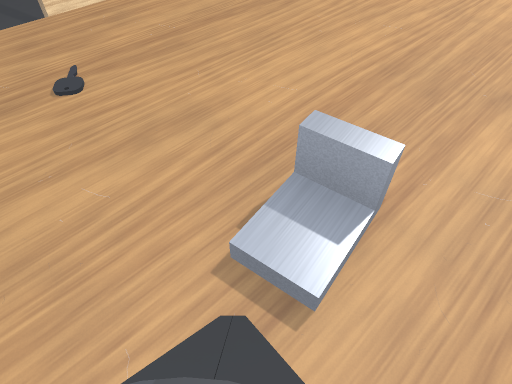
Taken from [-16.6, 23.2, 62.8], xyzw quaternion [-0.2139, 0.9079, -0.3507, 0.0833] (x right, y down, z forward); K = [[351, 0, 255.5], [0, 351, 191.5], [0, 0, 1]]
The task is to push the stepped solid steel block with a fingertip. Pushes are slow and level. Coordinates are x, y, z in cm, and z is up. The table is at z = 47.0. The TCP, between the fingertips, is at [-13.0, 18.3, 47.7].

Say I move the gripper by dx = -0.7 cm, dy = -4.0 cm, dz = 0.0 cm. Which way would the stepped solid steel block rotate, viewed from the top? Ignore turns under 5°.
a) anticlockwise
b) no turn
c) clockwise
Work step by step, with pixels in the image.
The push goes from [233, 322] to [283, 257].
In the image, it goes mostly up.
The center of mass is at [322, 201]. Projected to the push's height, it's at [320, 211].
The push's line passes through the center of mass.
Pushing up, through the center of mass, slides it with almost no turn.
Answer: b
